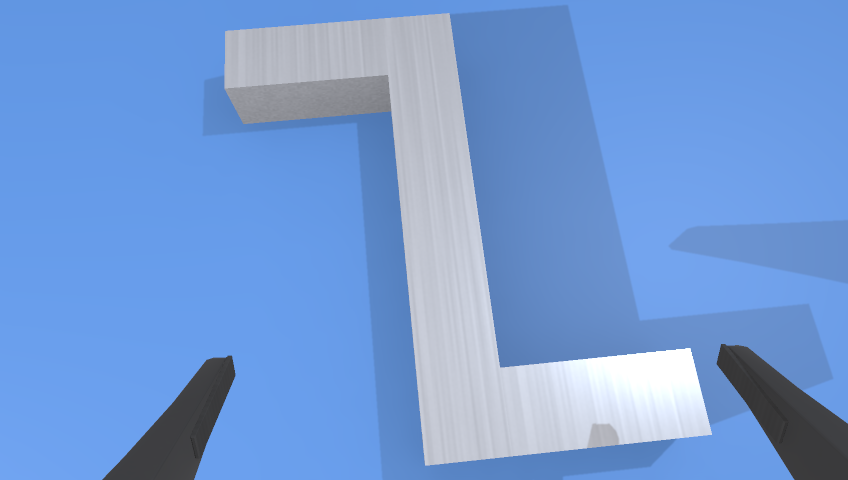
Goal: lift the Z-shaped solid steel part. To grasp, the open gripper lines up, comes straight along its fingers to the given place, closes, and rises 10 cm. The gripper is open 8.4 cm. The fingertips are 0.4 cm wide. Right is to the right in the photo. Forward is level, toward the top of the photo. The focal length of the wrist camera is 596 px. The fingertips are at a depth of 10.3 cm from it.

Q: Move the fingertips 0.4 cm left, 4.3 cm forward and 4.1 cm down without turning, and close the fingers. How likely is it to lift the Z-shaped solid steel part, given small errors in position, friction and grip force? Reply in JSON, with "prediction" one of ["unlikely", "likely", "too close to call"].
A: {"prediction": "likely"}

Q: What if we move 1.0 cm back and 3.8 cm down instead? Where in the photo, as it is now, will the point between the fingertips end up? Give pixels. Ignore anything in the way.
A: (464, 431)
